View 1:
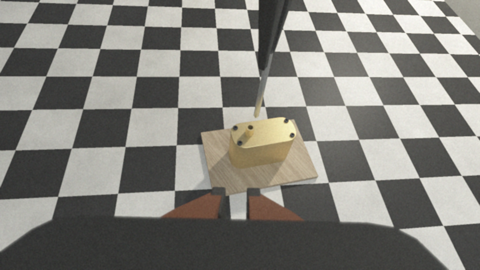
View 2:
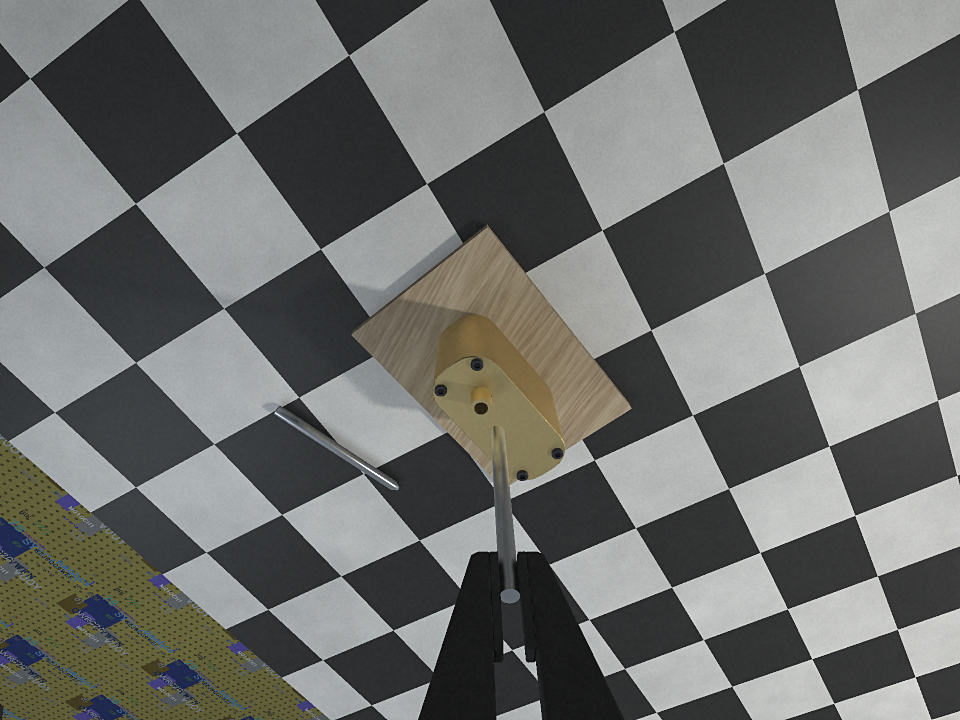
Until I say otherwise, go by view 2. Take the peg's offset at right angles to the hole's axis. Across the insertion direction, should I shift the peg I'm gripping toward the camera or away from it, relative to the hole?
I should shift it toward the camera.
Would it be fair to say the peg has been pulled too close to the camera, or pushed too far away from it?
pushed
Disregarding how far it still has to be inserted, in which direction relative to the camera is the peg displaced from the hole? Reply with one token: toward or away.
away
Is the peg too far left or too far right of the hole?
right
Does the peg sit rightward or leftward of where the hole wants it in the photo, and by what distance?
Rightward, 5.3 mm
